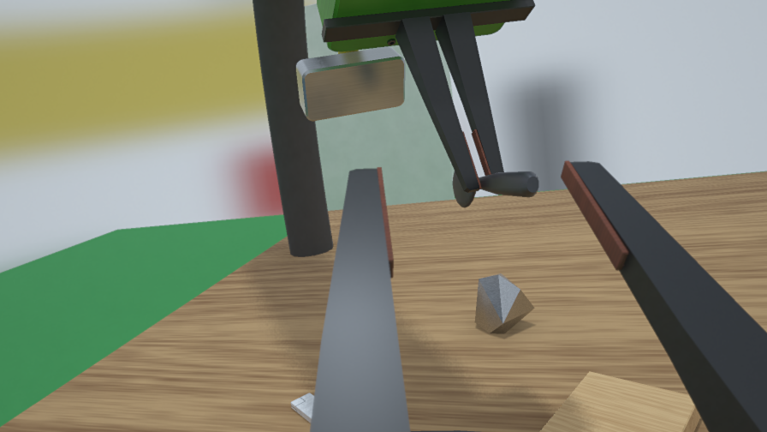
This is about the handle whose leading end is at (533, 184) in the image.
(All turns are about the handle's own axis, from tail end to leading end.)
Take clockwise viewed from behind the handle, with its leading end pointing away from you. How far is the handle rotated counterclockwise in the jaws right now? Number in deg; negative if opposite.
10

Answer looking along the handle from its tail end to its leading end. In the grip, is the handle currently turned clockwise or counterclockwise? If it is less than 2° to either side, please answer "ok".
counterclockwise

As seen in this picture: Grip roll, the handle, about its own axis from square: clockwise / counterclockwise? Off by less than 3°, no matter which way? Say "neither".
clockwise
